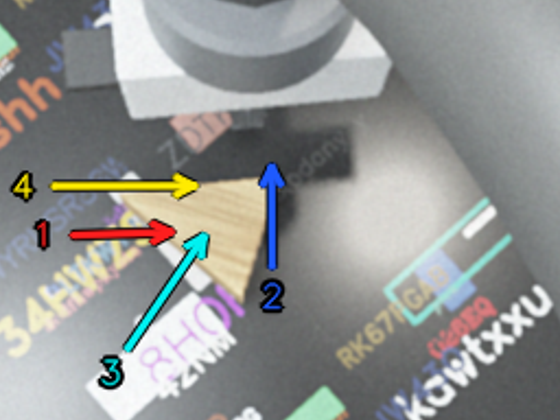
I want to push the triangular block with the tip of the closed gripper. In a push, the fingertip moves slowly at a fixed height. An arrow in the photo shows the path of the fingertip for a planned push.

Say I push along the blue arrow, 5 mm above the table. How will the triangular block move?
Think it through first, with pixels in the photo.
The push goes from [272, 266] to [271, 166].
In the photo, it goes mostly up.
The center of mass is at [212, 228]. Projected to the push's height, it's at [213, 232].
The push's line passes right of the center of mass.
Pushing up, right of the center of mass, turns it counterclockwise.
Answer: It slides, and turns counterclockwise by about 15° (seen from above).
